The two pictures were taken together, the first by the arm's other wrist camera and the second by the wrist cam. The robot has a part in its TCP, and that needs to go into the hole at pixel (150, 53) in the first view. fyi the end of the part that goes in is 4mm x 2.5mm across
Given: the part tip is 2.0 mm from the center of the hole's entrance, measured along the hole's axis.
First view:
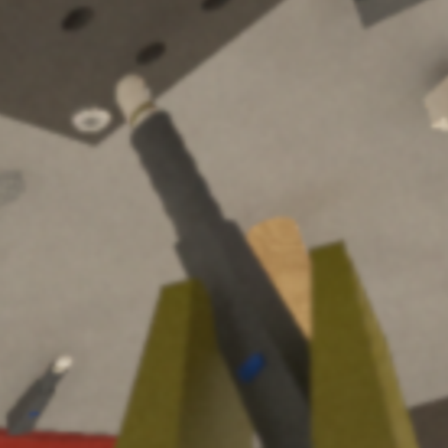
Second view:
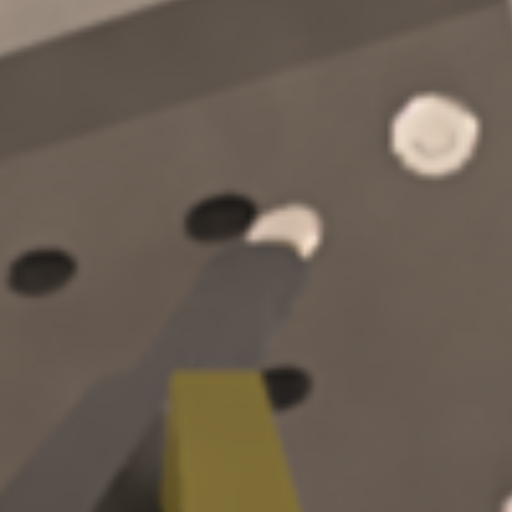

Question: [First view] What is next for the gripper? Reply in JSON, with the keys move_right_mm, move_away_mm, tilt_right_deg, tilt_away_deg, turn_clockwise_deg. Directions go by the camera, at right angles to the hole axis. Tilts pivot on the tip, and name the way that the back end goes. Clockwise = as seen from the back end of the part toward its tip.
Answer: {"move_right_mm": 3.5, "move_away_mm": -1.7, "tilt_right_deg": -11, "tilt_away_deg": 9, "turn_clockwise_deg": 3}
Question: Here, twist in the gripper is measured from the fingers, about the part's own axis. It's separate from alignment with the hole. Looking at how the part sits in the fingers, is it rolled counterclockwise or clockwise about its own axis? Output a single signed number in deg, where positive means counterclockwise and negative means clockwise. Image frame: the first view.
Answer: 24.3
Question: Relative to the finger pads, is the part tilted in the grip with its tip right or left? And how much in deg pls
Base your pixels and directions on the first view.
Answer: Left, 20.4°
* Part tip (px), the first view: [126, 84]
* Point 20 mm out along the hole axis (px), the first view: [190, 207]
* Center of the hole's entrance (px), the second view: [219, 218]
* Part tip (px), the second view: [290, 225]
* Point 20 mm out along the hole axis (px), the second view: [199, 355]
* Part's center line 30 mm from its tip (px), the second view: [116, 490]
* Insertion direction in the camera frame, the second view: [0.13, -0.46, 0.88]
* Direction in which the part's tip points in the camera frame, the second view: [0.35, -0.50, 0.79]
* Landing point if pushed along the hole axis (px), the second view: [291, 213]
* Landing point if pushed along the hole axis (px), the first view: [123, 69]
